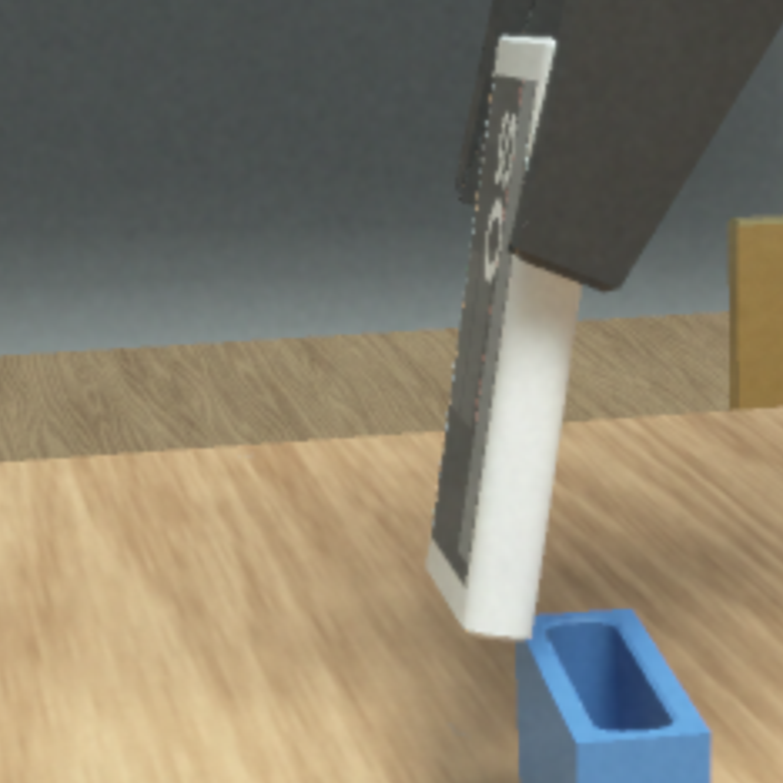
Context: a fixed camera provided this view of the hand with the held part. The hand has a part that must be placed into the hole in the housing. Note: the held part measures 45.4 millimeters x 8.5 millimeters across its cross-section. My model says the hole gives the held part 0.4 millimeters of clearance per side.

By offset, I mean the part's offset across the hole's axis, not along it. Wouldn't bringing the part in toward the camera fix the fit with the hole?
Yes
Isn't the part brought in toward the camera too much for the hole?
No
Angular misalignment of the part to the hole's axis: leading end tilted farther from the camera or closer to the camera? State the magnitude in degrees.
6° closer
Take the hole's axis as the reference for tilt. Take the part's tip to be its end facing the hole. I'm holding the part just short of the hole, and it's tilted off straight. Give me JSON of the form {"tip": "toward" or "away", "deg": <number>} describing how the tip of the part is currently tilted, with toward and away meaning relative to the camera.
{"tip": "toward", "deg": 6}
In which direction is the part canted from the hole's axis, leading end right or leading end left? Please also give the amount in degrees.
10° left
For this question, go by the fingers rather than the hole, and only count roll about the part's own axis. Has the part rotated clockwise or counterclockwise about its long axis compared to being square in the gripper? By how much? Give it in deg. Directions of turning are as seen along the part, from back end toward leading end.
0°
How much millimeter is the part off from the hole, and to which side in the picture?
15.8 mm to the left
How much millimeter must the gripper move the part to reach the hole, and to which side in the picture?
15.8 mm to the right
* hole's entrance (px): (606, 671)
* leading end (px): (475, 604)
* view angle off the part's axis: 80°
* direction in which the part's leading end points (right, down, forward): [-0.16, 0.97, 0.16]
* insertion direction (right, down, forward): [0.00, 0.96, 0.28]
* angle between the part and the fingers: 13°
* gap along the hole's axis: 3.6 mm
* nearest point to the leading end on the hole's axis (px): (605, 642)
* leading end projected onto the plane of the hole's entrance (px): (476, 631)
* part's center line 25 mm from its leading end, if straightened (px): (468, 410)
